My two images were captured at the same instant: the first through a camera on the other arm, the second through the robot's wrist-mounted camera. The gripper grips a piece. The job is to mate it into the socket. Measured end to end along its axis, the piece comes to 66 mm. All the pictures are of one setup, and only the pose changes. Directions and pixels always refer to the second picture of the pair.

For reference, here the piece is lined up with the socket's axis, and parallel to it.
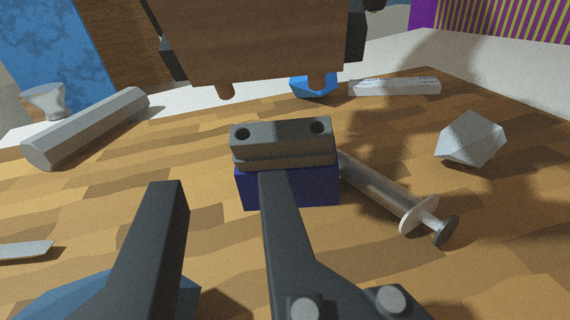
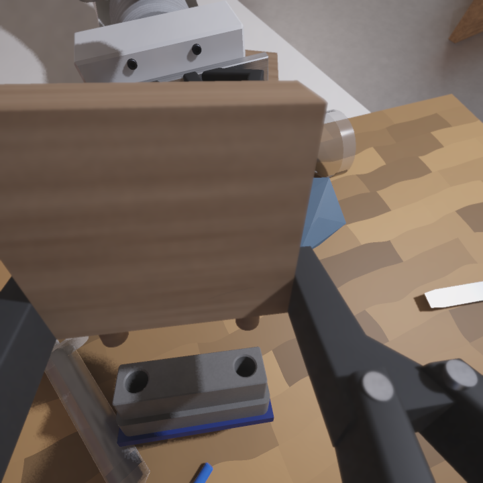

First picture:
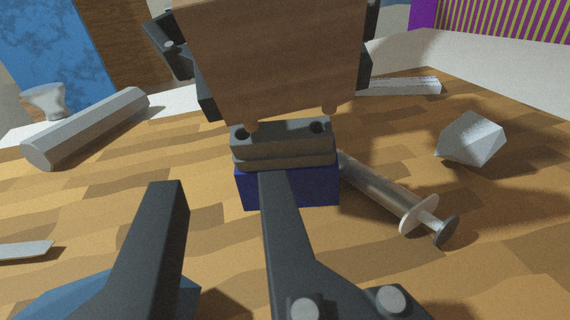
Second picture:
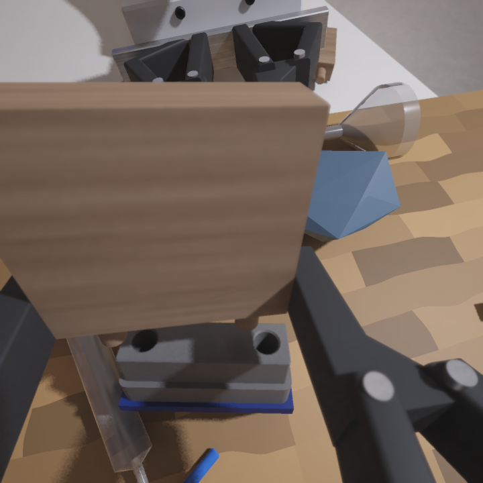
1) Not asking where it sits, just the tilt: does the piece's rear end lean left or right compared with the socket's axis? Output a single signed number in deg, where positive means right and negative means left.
0
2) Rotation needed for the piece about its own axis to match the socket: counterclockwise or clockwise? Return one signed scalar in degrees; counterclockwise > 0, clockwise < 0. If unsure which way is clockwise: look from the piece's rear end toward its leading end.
-9
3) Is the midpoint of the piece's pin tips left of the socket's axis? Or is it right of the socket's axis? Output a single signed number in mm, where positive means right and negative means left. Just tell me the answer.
-6.4
